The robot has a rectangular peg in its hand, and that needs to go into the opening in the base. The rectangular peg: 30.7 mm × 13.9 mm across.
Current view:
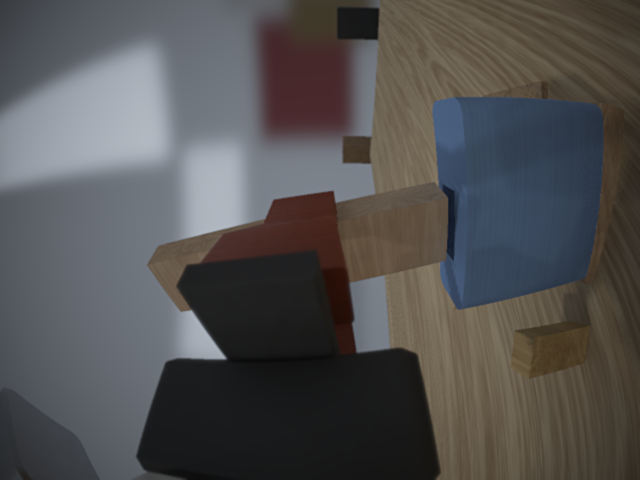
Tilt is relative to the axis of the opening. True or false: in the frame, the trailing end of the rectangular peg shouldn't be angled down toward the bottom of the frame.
True

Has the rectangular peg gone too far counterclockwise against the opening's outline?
No

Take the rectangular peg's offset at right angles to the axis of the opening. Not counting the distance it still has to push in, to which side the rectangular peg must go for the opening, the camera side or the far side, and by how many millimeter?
To the far side, 4 mm.

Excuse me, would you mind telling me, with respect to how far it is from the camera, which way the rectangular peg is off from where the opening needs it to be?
Too near the camera

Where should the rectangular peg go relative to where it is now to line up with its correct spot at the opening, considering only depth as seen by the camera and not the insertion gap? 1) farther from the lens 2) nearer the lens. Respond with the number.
1
